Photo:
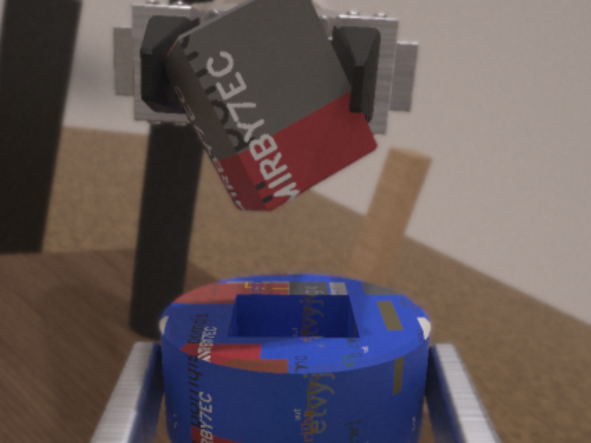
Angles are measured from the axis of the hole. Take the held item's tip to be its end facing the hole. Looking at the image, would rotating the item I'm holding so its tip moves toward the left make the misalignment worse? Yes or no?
No
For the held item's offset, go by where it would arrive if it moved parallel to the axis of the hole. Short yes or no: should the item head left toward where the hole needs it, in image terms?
Yes
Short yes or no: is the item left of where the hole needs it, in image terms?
No
